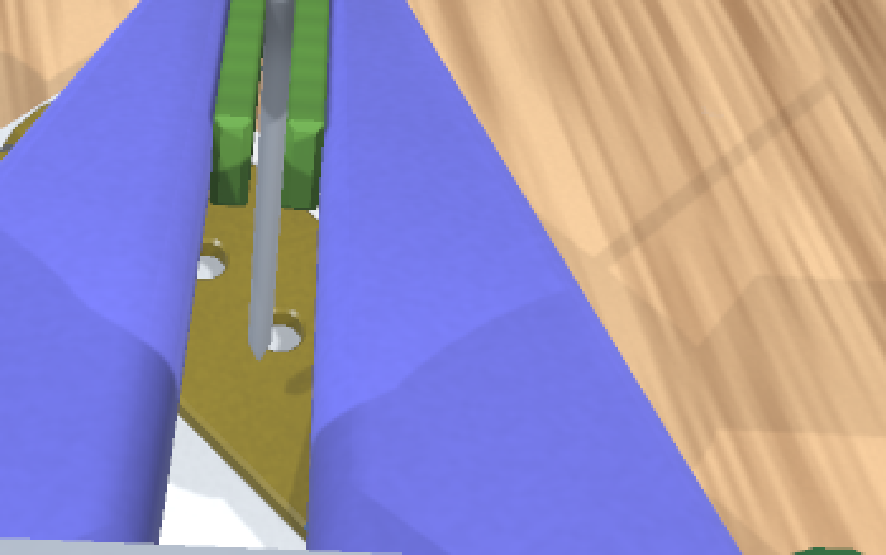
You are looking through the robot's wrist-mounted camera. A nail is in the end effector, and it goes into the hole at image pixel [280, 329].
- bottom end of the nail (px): (258, 359)
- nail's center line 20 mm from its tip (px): (267, 218)
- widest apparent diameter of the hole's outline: 45 px
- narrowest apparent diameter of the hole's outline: 39 px
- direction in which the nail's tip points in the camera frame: [-0.11, 0.73, 0.68]
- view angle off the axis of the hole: 32.9°
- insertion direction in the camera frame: [-0.11, 0.73, 0.68]
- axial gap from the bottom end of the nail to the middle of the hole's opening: 8.3 mm
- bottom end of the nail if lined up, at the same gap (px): (284, 277)
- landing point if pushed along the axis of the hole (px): (255, 410)
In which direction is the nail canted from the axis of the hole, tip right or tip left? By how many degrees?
0.0°
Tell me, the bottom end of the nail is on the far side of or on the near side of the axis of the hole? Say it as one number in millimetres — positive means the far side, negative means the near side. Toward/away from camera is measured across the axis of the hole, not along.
-8.4
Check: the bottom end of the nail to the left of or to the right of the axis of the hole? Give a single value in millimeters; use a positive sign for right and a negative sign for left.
-1.8
